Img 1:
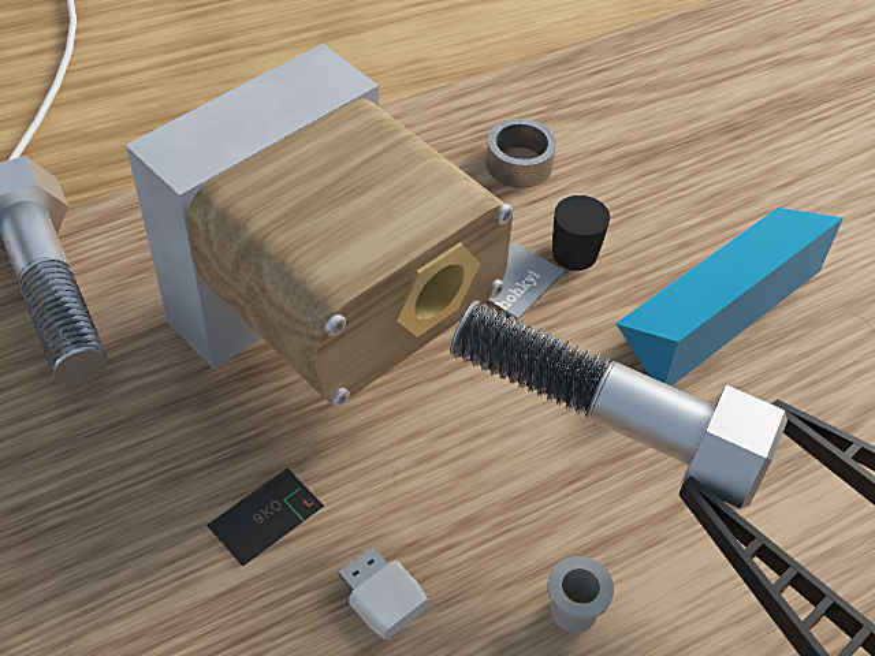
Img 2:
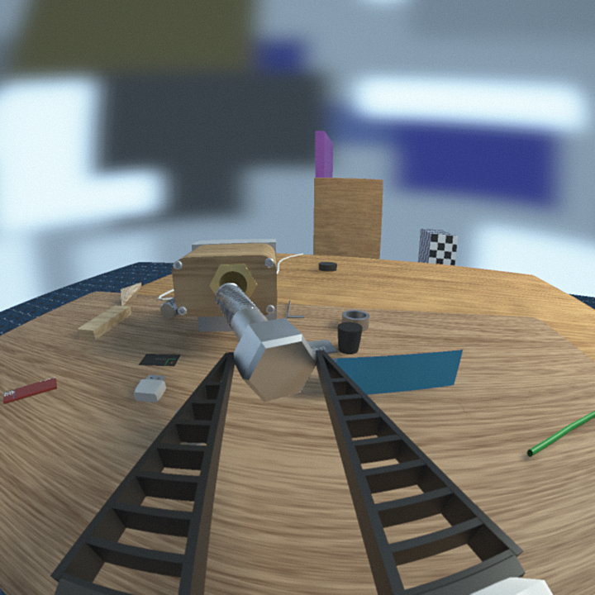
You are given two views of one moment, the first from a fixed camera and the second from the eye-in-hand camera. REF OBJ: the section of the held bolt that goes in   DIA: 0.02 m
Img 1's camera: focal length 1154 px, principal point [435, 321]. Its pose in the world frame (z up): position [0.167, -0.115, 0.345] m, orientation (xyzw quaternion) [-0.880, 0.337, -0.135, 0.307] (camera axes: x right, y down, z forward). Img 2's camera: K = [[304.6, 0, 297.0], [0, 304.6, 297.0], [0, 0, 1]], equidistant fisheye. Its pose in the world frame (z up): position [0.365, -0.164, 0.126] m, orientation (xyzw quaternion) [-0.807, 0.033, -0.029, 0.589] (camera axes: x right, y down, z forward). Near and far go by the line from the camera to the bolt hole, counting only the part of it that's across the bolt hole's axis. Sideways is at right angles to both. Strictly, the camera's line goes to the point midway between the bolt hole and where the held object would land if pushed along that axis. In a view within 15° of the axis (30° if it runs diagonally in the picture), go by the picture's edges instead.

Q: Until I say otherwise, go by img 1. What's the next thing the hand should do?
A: Swing the held bolt's tail end 16° toward the bottom of the picture and 14° toward the viewer, pivoting on its tip. Shift the held bolt 3.8 mm toward the top of the picture and 2.5 mm toward the viewer. Then guide it straight in.
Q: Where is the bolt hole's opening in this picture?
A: [439, 292]
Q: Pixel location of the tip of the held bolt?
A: [462, 327]
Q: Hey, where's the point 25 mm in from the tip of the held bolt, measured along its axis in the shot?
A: [535, 360]
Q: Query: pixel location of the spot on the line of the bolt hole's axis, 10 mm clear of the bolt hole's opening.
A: [461, 310]
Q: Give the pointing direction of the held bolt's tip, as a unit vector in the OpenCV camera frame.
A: [-0.89, -0.40, 0.22]
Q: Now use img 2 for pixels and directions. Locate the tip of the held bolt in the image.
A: [228, 295]
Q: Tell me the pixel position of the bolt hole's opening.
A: [233, 285]
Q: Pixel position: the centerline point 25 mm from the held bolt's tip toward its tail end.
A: [237, 308]
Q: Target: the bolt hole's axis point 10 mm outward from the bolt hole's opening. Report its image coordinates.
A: [231, 288]
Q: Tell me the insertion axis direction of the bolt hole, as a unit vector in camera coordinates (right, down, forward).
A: [-0.09, -0.30, 0.95]
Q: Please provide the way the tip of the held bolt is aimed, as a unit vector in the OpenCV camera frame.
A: [-0.43, -0.33, 0.84]
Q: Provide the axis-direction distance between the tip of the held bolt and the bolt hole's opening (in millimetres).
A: 13.1 mm
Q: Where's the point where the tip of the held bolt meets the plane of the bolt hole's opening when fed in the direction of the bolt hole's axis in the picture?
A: [230, 290]
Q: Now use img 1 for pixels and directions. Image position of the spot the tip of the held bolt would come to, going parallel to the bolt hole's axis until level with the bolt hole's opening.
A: [434, 303]
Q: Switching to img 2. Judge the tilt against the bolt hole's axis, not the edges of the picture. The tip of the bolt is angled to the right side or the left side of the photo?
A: It is angled to the left side.
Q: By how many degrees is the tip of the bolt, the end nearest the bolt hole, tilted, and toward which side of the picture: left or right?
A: 20° to the left
